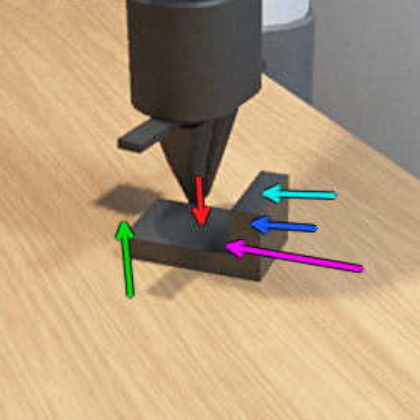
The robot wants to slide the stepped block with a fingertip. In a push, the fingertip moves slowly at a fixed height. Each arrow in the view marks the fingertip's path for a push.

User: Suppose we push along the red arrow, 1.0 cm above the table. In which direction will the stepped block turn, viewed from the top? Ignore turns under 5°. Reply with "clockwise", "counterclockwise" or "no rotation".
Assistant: counterclockwise
